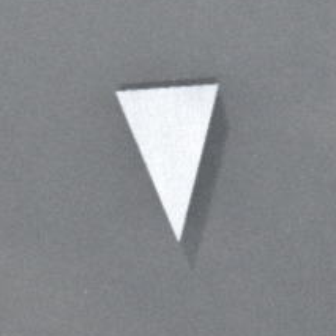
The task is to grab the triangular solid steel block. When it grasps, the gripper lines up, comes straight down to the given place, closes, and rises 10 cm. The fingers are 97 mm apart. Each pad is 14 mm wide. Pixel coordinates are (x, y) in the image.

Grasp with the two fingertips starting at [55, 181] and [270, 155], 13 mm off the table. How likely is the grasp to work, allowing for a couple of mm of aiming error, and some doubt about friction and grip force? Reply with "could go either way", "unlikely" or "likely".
likely
